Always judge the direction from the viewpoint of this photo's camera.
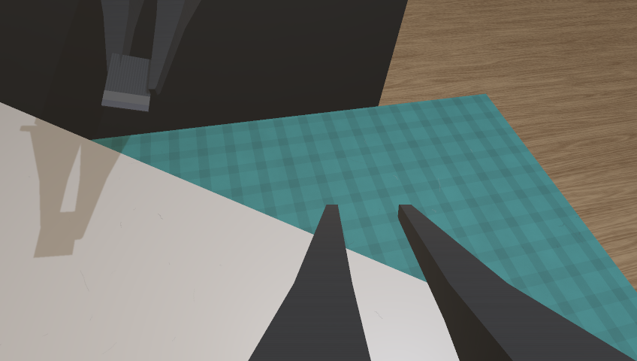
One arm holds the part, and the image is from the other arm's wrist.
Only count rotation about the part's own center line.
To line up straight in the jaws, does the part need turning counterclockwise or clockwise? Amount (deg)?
Counterclockwise, 17 degrees
